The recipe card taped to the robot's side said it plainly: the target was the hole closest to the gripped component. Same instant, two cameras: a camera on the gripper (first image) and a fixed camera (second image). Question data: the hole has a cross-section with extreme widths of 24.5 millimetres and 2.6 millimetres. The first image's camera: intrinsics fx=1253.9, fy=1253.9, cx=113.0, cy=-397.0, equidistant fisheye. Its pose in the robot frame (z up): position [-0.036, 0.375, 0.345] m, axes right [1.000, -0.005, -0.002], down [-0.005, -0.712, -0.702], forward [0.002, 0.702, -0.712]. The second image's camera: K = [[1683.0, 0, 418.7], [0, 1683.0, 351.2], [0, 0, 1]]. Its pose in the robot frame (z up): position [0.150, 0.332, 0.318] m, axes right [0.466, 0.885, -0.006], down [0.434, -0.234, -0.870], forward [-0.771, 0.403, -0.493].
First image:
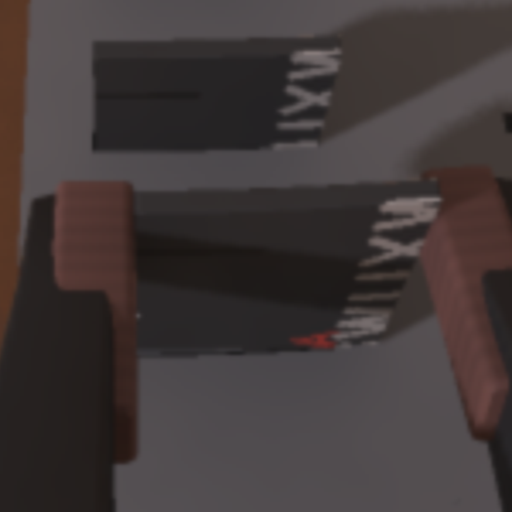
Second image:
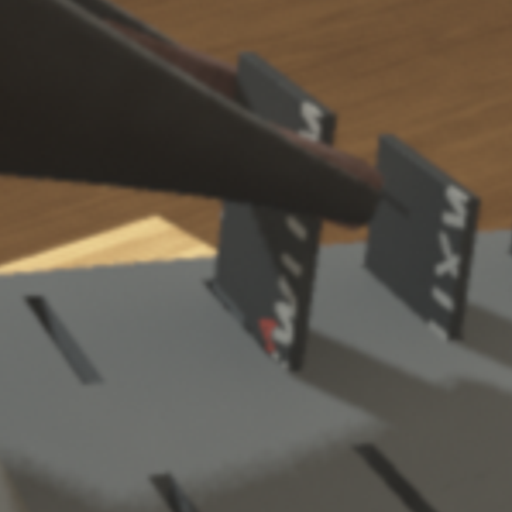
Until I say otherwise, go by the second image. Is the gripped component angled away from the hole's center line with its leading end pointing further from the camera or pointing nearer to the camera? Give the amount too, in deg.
nearer, 1°
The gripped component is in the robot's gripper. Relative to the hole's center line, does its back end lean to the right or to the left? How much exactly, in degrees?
right, 2°
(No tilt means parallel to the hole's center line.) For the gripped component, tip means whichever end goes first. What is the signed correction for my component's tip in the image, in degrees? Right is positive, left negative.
2°
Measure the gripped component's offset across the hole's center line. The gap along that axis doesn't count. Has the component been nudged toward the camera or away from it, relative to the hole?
Toward it
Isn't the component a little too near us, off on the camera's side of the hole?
Yes
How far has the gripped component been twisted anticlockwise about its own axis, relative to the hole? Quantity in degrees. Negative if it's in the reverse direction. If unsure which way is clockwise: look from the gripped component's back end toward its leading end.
0
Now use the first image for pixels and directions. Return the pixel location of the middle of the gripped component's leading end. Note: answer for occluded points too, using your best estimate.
(255, 342)
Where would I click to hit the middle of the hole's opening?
(217, 343)
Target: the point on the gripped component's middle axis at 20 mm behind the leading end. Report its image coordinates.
(275, 260)
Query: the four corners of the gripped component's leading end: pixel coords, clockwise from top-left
(132, 336), (374, 325), (376, 344), (132, 355)
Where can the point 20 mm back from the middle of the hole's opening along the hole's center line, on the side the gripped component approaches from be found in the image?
(232, 269)
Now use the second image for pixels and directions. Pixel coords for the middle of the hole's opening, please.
(245, 318)
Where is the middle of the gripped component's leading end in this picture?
(255, 329)
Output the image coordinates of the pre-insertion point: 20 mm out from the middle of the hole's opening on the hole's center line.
(257, 169)
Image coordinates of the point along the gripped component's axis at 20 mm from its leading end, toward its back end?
(274, 177)
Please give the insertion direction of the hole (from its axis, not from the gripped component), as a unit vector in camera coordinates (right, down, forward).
[-0.12, 0.89, 0.43]
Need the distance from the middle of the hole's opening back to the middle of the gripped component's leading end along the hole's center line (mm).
0.2 mm
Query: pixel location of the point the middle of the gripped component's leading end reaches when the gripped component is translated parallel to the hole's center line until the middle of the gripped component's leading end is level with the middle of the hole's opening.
(255, 330)
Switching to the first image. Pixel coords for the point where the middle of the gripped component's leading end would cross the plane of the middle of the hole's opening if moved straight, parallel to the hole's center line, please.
(255, 343)
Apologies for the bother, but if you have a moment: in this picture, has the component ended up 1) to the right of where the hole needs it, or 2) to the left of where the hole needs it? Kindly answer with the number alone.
1
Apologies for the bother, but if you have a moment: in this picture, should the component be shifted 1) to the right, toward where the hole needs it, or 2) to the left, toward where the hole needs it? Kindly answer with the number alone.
2
